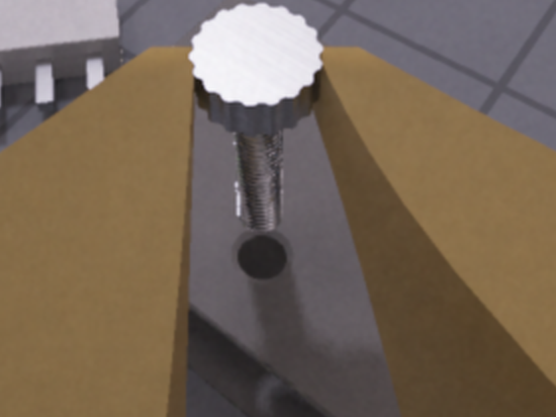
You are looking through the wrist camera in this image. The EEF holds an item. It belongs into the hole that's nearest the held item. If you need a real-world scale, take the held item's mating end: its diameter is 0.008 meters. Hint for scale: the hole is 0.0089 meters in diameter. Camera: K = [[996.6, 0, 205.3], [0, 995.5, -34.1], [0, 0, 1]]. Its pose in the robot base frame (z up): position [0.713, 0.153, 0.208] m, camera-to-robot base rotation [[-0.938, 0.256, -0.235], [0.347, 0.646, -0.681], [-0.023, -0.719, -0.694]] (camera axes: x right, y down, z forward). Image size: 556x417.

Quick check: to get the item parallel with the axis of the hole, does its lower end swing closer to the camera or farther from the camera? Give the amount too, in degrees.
closer, 1 degree
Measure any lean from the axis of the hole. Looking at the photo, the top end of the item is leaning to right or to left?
left
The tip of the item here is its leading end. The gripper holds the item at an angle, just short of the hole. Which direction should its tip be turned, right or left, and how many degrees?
Left, 2 degrees
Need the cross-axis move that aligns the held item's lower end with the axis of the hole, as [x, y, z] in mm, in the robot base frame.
[1.0, 3.3, 0.0]
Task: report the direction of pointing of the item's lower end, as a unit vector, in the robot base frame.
[-0.03, 0.00, -1.00]
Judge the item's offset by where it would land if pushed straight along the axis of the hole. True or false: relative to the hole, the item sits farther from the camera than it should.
True
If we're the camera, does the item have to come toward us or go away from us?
toward us
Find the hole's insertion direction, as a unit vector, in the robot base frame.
[0.00, 0.00, -1.00]
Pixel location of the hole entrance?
(262, 254)
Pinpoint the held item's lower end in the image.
(260, 214)
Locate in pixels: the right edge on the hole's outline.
(287, 255)
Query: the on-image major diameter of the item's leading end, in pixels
43 px
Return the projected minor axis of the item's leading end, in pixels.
38 px
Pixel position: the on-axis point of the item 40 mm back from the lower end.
(256, 71)
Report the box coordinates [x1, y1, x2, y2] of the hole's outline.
[237, 232, 287, 277]
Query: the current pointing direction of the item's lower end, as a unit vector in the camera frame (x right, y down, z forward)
[0.05, 0.71, 0.70]
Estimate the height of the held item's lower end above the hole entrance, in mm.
8 mm
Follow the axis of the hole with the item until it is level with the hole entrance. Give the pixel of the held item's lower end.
(260, 237)
